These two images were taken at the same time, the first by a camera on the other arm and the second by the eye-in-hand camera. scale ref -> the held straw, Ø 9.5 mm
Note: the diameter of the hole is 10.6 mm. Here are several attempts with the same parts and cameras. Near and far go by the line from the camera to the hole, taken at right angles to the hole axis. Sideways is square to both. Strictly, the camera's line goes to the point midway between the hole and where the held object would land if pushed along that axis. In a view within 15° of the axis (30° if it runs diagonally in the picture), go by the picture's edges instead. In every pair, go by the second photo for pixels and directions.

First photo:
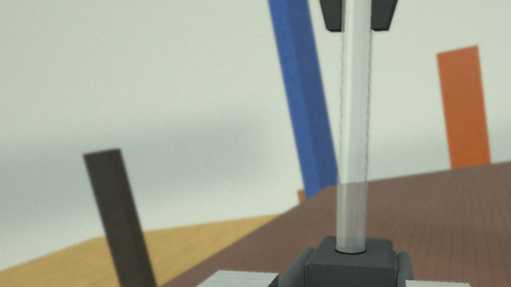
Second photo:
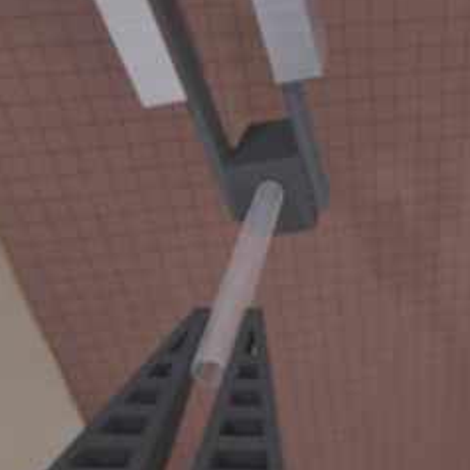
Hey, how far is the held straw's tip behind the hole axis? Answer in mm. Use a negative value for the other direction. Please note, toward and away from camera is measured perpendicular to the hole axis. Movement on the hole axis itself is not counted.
0.0
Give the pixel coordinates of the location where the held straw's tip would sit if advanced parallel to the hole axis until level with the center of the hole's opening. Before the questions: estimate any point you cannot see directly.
[270, 190]
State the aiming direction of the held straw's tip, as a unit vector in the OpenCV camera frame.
[0.01, -0.58, 0.81]

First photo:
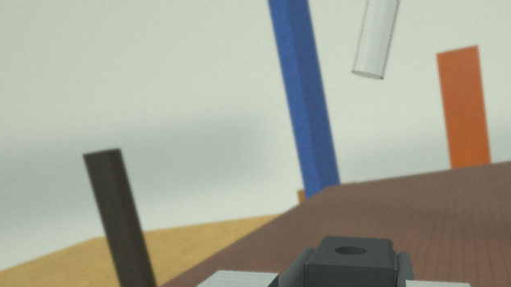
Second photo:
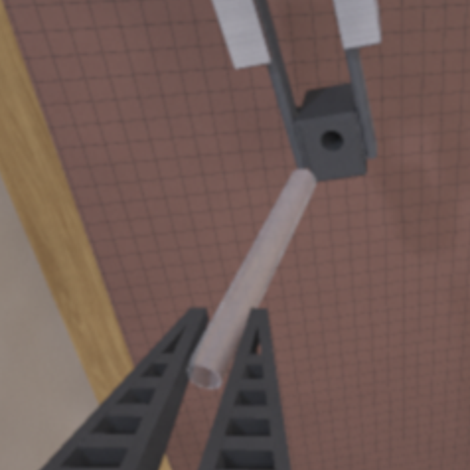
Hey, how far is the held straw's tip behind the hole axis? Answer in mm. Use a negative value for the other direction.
-7.3
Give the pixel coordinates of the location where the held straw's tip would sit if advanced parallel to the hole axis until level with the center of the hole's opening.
[318, 121]
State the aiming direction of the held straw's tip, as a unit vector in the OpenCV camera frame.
[0.18, -0.63, 0.75]

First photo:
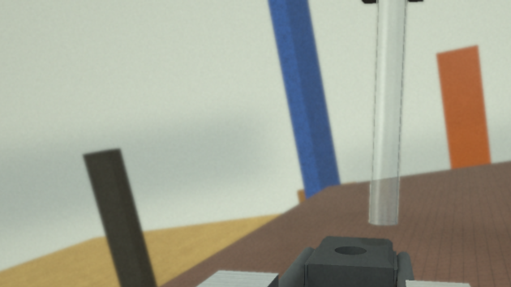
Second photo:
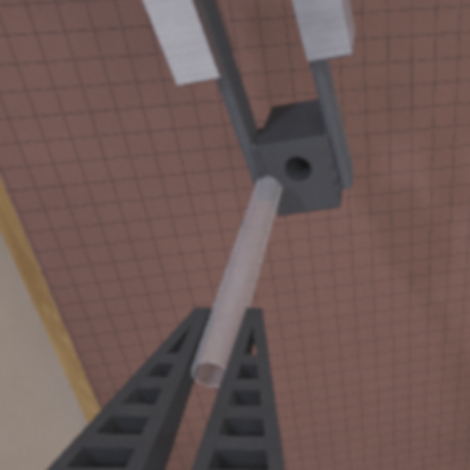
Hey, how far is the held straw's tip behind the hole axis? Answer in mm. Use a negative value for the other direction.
+6.4
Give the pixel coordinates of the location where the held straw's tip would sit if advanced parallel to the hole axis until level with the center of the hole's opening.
[272, 176]
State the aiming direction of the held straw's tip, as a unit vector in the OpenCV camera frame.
[0.00, -0.60, 0.80]
